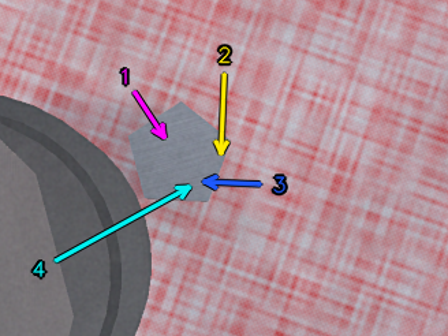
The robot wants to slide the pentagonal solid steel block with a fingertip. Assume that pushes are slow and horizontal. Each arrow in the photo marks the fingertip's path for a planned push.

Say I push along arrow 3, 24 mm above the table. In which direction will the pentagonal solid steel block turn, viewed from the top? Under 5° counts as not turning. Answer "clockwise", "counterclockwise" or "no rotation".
clockwise
